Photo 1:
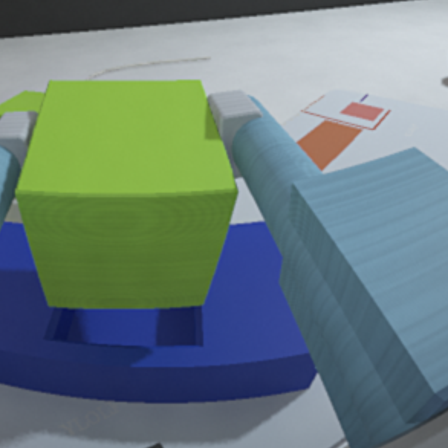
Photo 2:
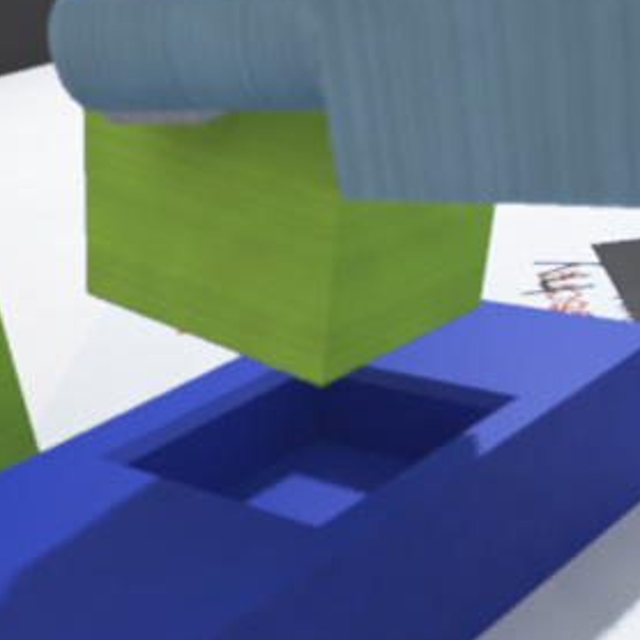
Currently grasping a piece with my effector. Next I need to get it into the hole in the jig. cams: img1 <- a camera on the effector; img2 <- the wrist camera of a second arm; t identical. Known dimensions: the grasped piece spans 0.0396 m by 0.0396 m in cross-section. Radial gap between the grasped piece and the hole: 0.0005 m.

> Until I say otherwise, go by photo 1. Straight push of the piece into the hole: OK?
Not yet. Swing the piece's top 4.1 degrees to the left and 12.8 degrees away from the viewer, pivoting on its lower end. Roll it 6.6 degrees clockwise, as seen from its top. Then guide it straight in.
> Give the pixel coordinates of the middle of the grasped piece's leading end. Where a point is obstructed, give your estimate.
(125, 251)
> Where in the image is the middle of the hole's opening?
(129, 291)
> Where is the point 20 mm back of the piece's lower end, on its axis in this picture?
(125, 208)
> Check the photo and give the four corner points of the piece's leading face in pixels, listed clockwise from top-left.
(65, 202), (184, 201), (201, 304), (51, 305)
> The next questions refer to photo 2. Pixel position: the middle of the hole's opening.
(310, 426)
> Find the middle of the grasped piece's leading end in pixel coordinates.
(290, 302)
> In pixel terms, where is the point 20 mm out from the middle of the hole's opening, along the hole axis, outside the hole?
(288, 297)
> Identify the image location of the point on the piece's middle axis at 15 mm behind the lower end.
(298, 197)
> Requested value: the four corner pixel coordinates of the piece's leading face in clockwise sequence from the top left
(91, 296), (267, 238), (475, 308), (320, 386)
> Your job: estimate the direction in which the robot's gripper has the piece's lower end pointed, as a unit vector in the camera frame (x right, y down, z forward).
[-0.12, 0.85, 0.52]
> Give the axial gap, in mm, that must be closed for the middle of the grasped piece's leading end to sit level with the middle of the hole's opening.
19.0 mm
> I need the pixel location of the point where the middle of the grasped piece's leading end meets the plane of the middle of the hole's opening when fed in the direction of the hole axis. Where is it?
(311, 425)
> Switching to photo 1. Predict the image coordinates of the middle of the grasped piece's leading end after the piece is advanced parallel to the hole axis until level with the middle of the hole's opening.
(130, 291)
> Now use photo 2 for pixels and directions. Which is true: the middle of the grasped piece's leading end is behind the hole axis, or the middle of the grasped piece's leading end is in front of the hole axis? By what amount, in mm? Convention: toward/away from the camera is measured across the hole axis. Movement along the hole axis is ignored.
0.5 mm behind
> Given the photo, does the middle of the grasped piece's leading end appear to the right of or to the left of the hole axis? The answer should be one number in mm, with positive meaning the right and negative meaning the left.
0.1
